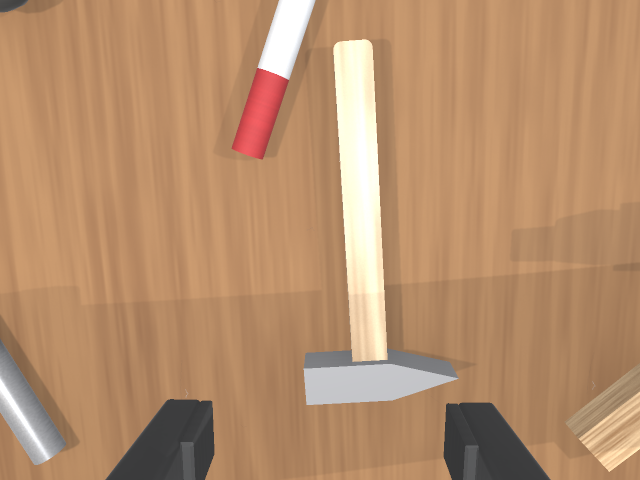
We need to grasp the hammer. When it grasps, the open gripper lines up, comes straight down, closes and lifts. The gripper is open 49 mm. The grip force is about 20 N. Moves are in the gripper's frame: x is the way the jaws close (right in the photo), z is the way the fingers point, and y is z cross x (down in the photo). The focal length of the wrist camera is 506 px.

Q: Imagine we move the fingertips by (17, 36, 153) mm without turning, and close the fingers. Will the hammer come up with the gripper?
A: Yes.

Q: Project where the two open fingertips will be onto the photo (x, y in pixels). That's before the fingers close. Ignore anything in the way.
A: (314, 331) and (408, 331)

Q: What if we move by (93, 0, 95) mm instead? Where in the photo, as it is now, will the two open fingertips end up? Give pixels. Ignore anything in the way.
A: (502, 298) and (628, 298)

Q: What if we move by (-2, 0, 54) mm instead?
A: (246, 334) and (400, 335)

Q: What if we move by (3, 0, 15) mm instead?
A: (238, 393) and (441, 395)

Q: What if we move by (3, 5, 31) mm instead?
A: (252, 383) and (431, 385)
